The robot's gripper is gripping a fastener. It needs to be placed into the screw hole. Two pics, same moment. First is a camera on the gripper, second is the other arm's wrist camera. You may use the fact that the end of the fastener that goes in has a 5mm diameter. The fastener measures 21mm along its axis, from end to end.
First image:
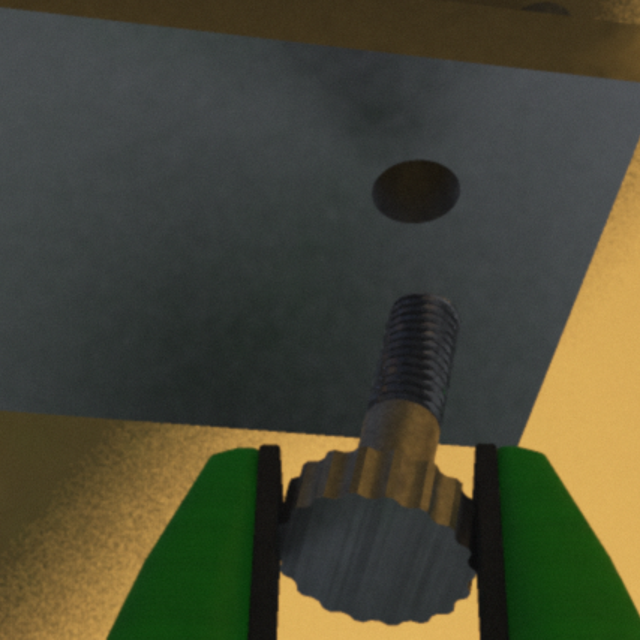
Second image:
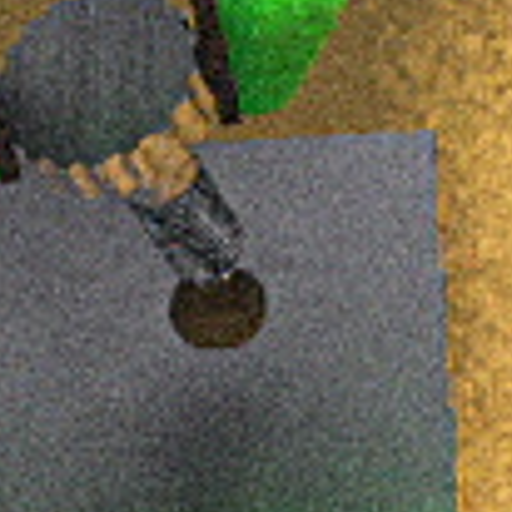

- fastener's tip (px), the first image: [425, 316]
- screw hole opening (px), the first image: [416, 192]
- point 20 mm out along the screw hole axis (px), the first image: [438, 414]
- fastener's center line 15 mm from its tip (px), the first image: [389, 488]
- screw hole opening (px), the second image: [217, 307]
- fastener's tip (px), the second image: [208, 251]
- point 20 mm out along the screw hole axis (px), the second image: [190, 148]
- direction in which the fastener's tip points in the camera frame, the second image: [0.24, 0.53, 0.81]
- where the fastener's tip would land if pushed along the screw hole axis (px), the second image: [222, 328]
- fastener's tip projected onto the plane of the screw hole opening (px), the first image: [415, 208]

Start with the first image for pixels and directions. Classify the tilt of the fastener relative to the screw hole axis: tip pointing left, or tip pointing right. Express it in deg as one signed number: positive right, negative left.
12

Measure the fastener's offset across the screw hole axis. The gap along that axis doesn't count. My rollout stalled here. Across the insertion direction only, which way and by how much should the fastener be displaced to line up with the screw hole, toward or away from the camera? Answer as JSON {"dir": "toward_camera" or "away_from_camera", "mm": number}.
{"dir": "toward_camera", "mm": 1.6}

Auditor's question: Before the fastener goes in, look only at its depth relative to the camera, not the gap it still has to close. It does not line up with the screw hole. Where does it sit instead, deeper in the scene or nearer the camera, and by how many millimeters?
Deeper in the scene, 1.6 mm

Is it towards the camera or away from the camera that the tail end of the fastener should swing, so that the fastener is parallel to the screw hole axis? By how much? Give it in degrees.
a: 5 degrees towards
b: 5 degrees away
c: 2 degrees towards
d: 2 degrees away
b

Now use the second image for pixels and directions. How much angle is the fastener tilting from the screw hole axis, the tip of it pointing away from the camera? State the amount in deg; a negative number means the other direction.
-3

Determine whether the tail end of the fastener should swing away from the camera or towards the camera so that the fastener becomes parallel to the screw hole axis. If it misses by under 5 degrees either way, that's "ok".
ok
